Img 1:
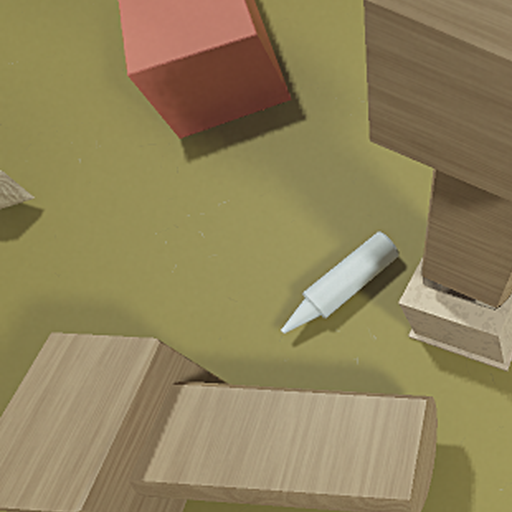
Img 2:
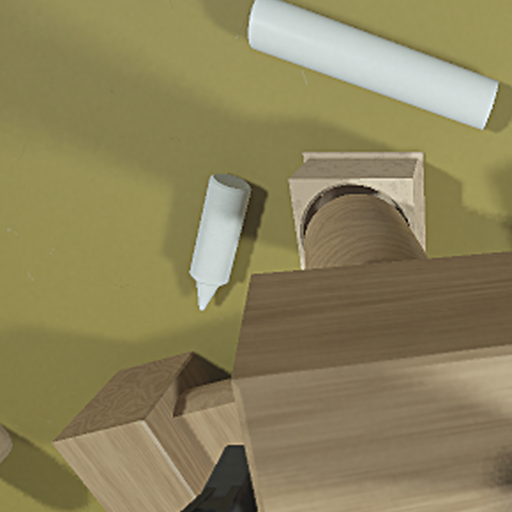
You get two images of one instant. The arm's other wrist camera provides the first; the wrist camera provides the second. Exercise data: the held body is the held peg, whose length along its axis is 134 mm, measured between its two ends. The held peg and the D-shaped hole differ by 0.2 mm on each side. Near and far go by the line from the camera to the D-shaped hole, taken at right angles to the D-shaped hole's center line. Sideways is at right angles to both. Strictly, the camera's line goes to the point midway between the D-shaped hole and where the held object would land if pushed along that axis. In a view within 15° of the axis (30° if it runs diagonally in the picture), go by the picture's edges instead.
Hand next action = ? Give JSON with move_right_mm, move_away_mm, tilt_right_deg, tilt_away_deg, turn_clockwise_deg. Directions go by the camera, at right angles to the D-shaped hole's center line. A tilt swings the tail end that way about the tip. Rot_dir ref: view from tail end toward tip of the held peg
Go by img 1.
{"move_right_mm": -0.8, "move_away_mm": 2.1, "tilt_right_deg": -13, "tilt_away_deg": 6, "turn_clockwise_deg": 0}
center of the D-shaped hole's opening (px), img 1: x=469, y=272
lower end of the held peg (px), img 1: x=470, y=269
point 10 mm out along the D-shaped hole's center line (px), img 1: x=466, y=260
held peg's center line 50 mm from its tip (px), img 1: x=489, y=202
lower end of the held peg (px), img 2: x=359, y=247
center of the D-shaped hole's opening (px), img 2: x=356, y=237
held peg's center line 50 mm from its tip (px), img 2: x=376, y=301
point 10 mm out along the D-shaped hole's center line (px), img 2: x=351, y=247
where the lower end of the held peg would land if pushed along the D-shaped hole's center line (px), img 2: x=361, y=241
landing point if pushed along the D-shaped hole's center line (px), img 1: x=472, y=276

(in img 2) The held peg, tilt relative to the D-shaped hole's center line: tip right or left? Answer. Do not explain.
left

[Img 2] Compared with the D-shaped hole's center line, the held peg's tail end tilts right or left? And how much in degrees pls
right, 11.2°
